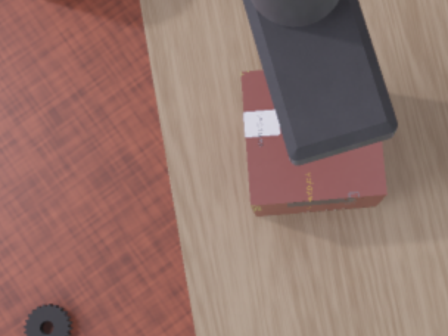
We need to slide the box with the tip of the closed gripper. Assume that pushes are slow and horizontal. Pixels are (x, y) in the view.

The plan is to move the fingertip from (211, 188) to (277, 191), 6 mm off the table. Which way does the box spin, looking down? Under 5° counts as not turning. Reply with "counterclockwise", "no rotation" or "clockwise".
counterclockwise
